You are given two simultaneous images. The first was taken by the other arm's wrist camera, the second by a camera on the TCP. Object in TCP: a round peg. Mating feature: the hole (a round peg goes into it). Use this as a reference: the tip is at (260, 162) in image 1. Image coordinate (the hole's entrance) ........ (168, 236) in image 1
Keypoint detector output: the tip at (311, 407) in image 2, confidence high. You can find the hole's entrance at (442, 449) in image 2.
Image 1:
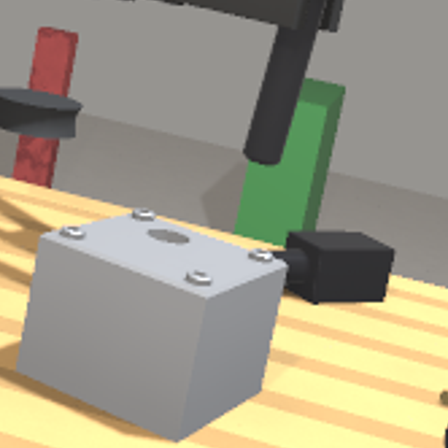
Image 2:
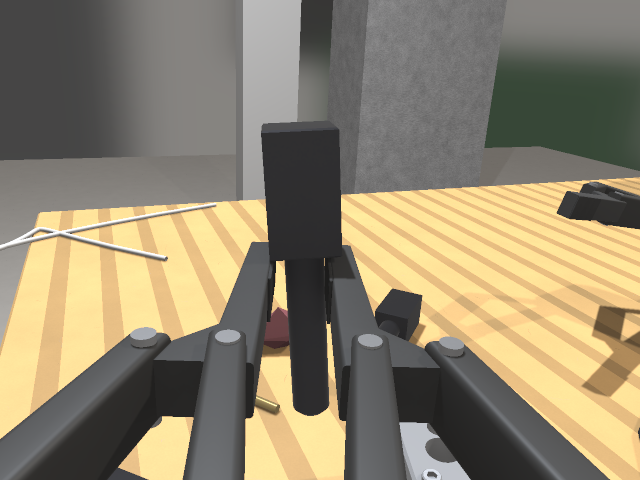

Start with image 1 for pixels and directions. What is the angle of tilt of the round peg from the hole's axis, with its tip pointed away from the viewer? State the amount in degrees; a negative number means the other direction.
-3
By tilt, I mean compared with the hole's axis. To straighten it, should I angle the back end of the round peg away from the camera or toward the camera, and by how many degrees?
Toward the camera, 3 degrees
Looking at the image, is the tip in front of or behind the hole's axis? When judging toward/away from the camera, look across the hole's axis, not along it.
Behind
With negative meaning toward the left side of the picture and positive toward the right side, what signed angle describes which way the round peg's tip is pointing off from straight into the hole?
-4°
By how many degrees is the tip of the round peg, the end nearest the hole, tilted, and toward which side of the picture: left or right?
4° to the left
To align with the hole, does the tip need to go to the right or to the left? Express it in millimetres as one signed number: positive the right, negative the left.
-20.2
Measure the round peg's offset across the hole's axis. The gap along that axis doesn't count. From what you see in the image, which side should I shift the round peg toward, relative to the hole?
The left
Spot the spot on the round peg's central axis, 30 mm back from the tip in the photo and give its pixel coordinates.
(288, 61)
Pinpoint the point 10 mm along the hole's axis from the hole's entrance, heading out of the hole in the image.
(176, 198)
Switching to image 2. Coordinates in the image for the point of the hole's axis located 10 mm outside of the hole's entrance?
(447, 424)
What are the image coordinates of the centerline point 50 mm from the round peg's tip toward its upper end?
(304, 255)
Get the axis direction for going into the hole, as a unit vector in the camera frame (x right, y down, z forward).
[-0.05, 0.94, 0.34]
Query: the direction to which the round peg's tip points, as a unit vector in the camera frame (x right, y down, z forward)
[0.03, 0.95, 0.31]
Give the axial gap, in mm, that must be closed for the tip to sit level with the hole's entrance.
16.2 mm
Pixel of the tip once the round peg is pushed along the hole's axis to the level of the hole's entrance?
(309, 450)
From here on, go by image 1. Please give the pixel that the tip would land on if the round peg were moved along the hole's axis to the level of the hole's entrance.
(248, 216)
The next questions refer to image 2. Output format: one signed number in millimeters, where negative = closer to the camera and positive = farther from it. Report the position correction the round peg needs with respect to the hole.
10.0
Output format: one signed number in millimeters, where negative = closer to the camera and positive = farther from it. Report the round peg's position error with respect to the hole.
-10.0
